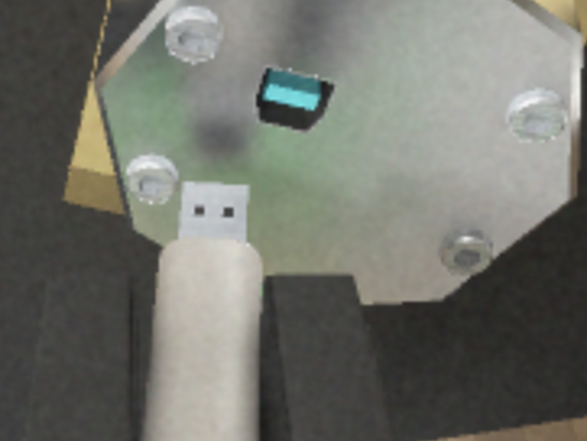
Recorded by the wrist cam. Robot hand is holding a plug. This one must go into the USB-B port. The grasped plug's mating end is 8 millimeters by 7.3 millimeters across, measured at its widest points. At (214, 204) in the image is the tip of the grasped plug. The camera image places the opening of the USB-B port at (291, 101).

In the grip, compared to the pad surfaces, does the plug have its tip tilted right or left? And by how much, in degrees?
5° right
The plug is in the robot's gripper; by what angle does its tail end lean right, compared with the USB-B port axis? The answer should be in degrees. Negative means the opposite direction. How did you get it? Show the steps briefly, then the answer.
Tip at (214, 204)
30 mm back along its center line: (203, 380)
If it were straight, that would be at (197, 380)
The difference has a component of 6.3 px right
At about 9.12 px/mm, that's 6.3 / 9.12 = 0.7 mm
Its tail end leans asin(0.7 / 30) = 1° that way, so its tip points left
Answer: 1
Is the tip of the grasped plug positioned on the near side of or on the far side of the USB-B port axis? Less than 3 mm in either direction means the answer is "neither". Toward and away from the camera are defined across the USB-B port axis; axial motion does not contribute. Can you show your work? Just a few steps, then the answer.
Tip at (214, 204), USB-B port at (291, 101)
Gap along the axis ≈ 6.8 mm
Pushed straight in, it lands at (217, 171)
Its miss has a component of 74.3 px to the far side
Scale that way ≈ 6.3 px/mm
Offset = 74.3 / 6.3 = 11.8 mm
Answer: Far side
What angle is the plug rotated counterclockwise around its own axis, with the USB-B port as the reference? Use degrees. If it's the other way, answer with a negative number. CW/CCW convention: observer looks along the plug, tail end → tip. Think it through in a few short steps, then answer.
Across its tip, its midline runs from (182, 202) to (246, 206)
Matched to the USB-B port, that would run from (183, 198) to (245, 211)
So it's rolled about 11° counterclockwise
Answer: 11
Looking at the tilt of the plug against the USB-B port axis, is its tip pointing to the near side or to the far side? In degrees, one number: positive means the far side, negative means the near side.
0
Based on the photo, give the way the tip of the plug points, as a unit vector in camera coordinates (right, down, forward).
[0.09, -0.66, 0.74]
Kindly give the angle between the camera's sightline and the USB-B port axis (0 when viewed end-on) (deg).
36
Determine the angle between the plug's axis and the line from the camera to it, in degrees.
40
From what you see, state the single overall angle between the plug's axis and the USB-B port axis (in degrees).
1
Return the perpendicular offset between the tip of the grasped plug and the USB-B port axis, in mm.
14.7
